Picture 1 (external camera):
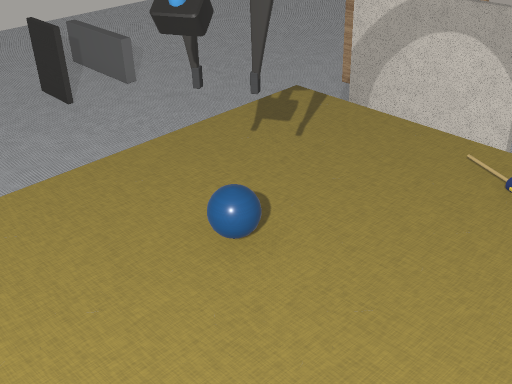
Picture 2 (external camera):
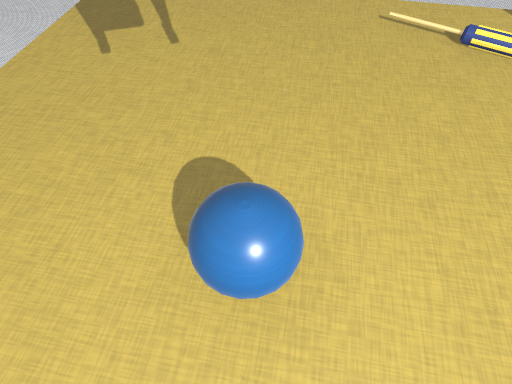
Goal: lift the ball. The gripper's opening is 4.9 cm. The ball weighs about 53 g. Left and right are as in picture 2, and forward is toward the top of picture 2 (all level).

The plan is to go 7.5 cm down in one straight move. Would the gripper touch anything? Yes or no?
No
